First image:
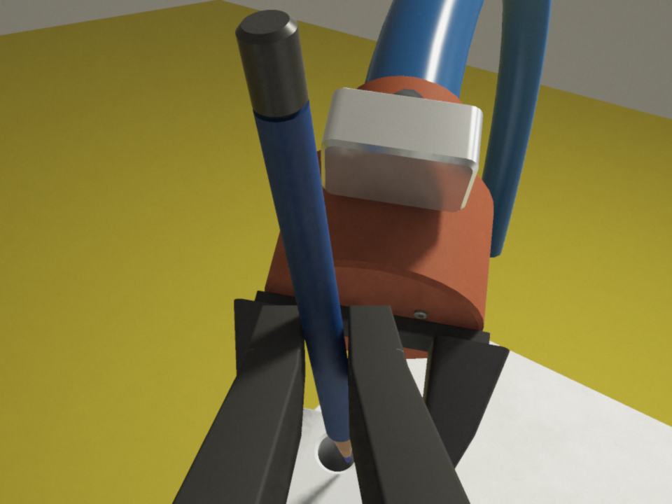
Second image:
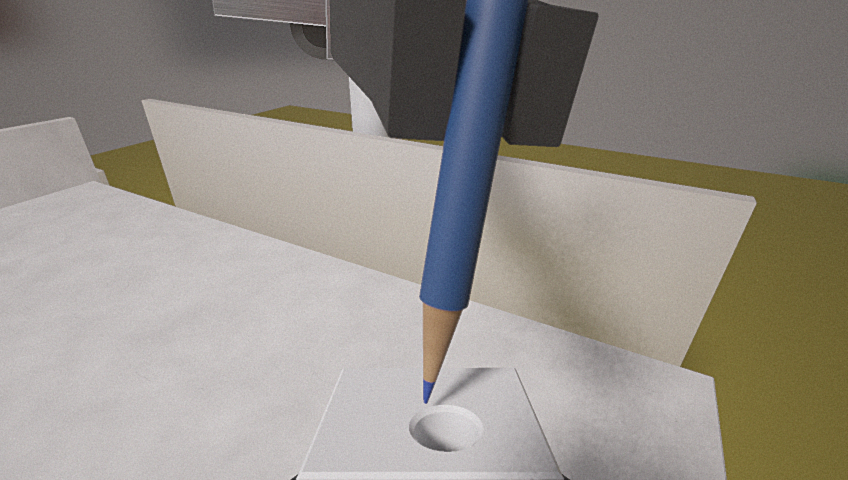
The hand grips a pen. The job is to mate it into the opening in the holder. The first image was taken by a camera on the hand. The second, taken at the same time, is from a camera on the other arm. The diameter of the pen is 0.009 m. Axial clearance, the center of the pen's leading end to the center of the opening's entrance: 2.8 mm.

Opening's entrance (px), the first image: [337, 451]
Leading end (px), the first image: [348, 461]
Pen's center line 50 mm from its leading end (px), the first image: [330, 370]
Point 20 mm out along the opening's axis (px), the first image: [341, 425]
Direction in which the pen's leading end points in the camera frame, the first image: [0.10, 0.68, 0.73]
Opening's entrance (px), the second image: [445, 426]
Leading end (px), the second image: [425, 402]
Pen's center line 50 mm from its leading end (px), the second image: [472, 138]
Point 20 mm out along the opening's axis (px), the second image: [446, 325]
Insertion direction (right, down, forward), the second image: [0.01, 0.98, 0.19]
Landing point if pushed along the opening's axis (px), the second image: [425, 415]
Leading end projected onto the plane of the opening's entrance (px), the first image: [347, 464]
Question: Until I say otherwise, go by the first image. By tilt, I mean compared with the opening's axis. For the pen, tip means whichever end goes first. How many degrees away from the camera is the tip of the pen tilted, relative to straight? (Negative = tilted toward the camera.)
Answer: -4°
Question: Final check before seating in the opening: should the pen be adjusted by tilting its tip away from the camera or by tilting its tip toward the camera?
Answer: It should be adjusted by tilting its tip 4° away from the camera.
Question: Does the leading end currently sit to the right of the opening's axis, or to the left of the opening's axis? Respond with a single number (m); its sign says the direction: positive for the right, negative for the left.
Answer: 0.0037
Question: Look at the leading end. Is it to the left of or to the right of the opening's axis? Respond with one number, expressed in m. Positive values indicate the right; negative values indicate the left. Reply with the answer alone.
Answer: 0.0037
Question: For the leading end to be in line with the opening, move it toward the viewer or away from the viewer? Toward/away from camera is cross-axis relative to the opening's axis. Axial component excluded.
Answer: Away
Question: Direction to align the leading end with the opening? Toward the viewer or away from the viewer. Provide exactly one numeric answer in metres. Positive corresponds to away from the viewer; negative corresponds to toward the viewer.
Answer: 0.0035
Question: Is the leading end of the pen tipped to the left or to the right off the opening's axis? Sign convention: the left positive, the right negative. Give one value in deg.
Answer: -9
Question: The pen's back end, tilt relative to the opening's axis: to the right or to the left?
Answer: Left
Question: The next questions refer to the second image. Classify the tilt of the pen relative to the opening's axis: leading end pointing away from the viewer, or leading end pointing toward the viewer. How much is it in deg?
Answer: Away, 3°
